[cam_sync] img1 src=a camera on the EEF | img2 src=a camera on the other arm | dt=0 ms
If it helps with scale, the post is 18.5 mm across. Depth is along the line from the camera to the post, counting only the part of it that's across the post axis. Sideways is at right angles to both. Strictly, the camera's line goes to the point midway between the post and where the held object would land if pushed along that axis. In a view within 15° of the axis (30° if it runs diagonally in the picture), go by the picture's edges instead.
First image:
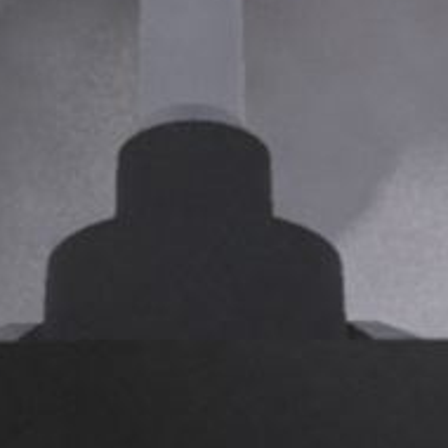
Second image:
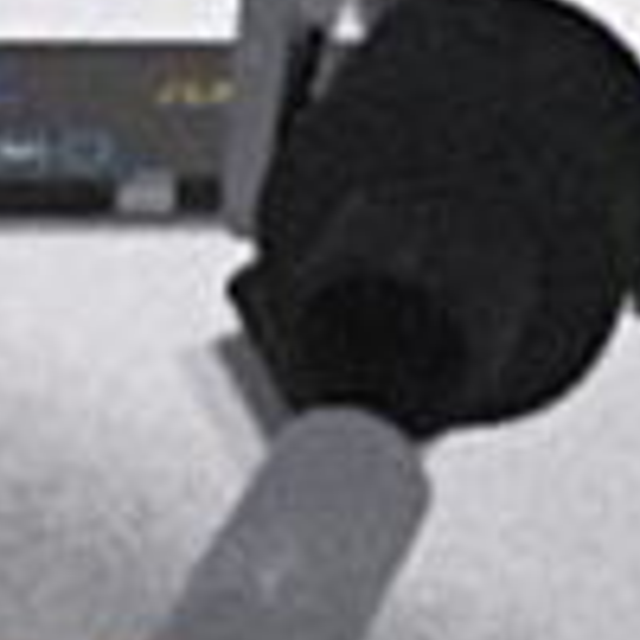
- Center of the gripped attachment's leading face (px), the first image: (193,161)
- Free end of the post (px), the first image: (191,134)
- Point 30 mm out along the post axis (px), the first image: (192,297)
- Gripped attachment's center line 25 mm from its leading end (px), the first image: (194,310)
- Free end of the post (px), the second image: (349,482)
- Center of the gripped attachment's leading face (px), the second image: (381,352)
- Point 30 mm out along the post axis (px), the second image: (430,340)
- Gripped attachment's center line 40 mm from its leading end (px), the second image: (482,182)
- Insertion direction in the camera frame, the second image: [-0.36, 0.62, -0.70]
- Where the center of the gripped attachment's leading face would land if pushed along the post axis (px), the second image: (349,405)
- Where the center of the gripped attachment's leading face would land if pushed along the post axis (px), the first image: (193,101)
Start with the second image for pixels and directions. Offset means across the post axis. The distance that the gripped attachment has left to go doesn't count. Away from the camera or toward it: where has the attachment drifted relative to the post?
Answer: Toward it
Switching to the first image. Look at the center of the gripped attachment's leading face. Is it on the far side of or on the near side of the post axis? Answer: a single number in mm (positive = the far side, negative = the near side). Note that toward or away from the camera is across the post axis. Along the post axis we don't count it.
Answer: -10
